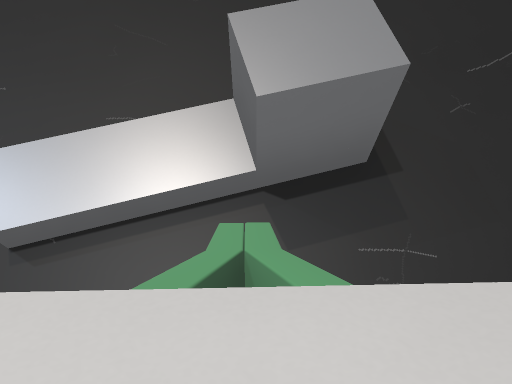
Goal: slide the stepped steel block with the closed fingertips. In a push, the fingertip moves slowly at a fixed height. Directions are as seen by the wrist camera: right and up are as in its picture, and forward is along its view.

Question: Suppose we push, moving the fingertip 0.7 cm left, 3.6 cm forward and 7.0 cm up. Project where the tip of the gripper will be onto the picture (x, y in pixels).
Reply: [228, 50]

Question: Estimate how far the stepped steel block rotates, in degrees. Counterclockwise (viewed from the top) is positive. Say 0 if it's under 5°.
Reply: 0

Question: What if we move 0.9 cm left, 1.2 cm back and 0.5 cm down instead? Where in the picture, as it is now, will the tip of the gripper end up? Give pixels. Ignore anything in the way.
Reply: [208, 287]

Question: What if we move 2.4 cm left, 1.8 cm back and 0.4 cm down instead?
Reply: [140, 286]

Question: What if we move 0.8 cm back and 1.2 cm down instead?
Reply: [244, 312]

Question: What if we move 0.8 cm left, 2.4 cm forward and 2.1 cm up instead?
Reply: [222, 183]

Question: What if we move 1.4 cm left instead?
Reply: [193, 259]

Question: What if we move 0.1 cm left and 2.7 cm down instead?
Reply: [241, 355]

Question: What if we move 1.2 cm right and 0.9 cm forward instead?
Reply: [287, 254]
